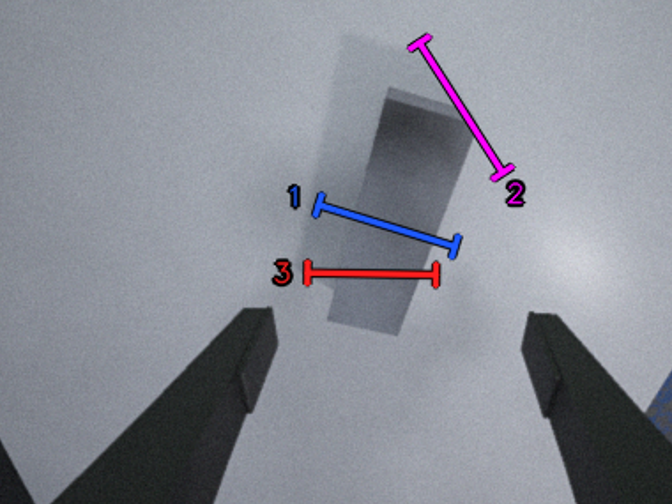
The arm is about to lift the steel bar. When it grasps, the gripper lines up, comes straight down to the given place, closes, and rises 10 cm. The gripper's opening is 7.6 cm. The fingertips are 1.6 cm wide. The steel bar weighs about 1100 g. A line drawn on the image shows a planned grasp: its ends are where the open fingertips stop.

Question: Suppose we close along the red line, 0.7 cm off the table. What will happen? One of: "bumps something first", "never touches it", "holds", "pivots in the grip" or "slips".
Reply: pivots in the grip
